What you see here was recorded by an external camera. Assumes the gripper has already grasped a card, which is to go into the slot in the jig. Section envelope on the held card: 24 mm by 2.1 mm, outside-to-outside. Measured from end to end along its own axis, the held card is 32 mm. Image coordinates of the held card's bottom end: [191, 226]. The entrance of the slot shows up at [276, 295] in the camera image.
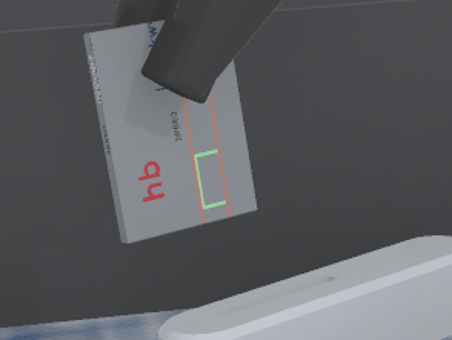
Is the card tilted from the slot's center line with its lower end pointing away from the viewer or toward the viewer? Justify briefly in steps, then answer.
If it were straight, the card would be seen about 74° from end-on
It's seen about 81° from end-on
Its top leans 81 - 74 = 7° away from the viewer, so its lower end points toward the viewer
Answer: Toward
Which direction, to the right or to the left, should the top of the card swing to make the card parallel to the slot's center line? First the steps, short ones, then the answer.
Lower end at [191, 226]
30 mm back along its center line: [158, 34]
If it were straight, that would be at [173, 35]
The difference has a component of 15.7 px to the left
At about 6.61 px/mm, that's 15.7 / 6.61 = 2.4 mm
Its top leans asin(2.4 / 30) = 5° that way, so its lower end points to the right
Answer: Right
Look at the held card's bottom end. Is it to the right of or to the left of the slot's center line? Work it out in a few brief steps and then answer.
Lower end at [191, 226], slot at [276, 295]
Gap along the axis ≈ 11.7 mm
Pushed straight in, it lands at [197, 296]
Its miss has a component of 78.2 px to the left
Scale that way ≈ 6.27 px/mm
Offset = 78.2 / 6.27 = 12.5 mm
Answer: Left
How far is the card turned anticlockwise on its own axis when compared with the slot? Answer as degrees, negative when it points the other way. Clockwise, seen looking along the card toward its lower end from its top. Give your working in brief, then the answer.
Across its lower end, its midline runs from [124, 243] to [253, 210]
Matched to the slot, that would run from [128, 244] to [250, 209]
So it's rolled about 5° clockwise
Answer: -5
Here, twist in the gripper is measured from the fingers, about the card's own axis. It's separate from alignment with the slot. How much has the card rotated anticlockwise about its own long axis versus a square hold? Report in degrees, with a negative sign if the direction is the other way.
0
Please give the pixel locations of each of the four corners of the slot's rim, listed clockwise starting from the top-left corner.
[210, 314], [328, 275], [338, 278], [220, 317]
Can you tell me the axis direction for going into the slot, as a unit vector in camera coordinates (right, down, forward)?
[0.06, 0.94, 0.35]
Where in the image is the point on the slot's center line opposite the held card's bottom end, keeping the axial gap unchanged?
[270, 225]
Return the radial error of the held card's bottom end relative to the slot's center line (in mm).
12.8
